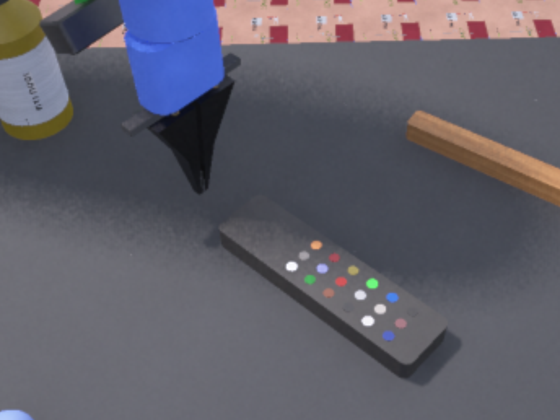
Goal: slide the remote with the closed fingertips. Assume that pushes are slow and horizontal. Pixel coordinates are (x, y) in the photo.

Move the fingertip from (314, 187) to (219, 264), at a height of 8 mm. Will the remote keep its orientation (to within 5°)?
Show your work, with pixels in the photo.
In the photo, it goes mostly left.
The center of mass is at (326, 280).
The push's line passes above the center of mass.
Pushing left, above the center of mass, turns it counterclockwise.
Answer: No
